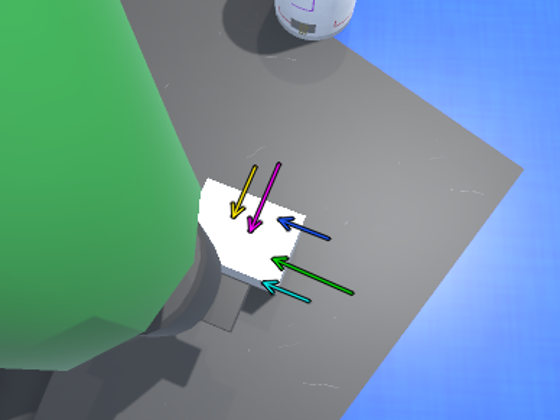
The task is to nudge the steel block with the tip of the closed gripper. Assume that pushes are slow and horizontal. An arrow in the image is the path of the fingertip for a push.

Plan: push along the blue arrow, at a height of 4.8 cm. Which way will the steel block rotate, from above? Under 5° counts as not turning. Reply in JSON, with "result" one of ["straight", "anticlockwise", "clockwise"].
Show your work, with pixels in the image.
The push goes from (328, 238) to (279, 219).
In the image, it goes mostly left.
The center of mass is at (243, 240). Projected to the push's height, it's at (241, 232).
The push's line passes above the center of mass.
Pushing left, above the center of mass, turns it counterclockwise.
Answer: {"result": "anticlockwise"}
